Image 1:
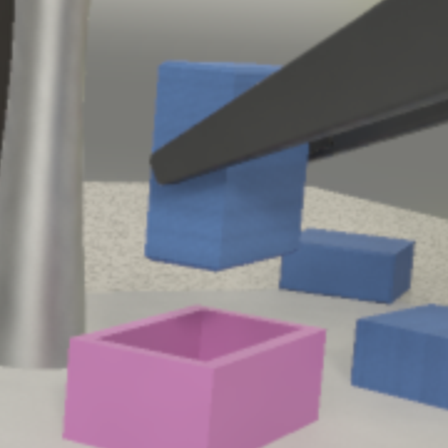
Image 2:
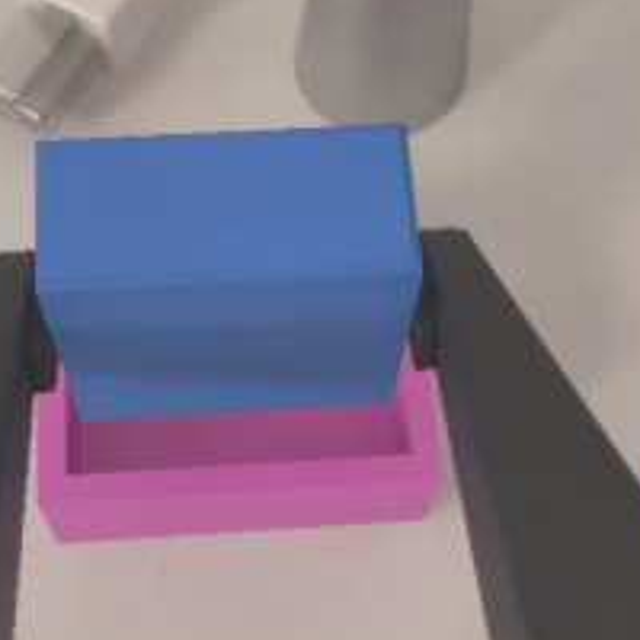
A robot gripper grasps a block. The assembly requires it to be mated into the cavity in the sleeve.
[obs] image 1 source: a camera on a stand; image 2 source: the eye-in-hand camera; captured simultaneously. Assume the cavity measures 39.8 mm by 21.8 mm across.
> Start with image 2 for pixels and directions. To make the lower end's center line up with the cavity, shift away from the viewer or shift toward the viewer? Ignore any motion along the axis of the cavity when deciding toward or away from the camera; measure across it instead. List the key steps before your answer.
Image 2: lower end at [234, 351], cavity at [235, 376]
Image 1: lower end at [224, 257], cavity at [204, 333]
Let g be the gap along the axis, d the offset away from image 2's camera, and s the offset to the right in image 2
s ≈ 0.1 mm
In image 2 it looks 2.7 mm out along the axis: 0.36 g + 0.93 d = 2.7
In image 1 it looks 13.9 mm out along the axis: 0.98 g + 0.1 d + 0.18 s = 13.9
Solving: g = 14.4 mm, d = -2.7 mm
Answer: Away
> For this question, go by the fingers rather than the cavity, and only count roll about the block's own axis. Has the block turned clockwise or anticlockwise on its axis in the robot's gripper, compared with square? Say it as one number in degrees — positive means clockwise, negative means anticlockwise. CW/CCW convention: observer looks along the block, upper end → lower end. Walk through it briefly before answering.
Across its lower end, its midline runs from [91, 359] to [376, 343]
Square in the fingers, that would run from [91, 359] to [376, 343]
So it's rolled about 0°
Answer: 0
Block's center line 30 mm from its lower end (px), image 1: [238, 90]
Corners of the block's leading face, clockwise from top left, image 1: [150, 260], [231, 244], [292, 253], [216, 272]
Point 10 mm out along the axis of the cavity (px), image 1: [208, 279]
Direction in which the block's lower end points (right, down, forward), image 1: [-0.07, 0.99, 0.12]
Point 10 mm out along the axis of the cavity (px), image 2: [233, 344]
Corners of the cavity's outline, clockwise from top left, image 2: [64, 300], [394, 283], [412, 454], [65, 475]
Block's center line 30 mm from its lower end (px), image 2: [227, 224]
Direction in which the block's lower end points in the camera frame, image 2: [-0.03, 0.39, 0.92]
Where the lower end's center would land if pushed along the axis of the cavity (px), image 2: [237, 397]
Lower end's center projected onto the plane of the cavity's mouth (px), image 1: [217, 335]
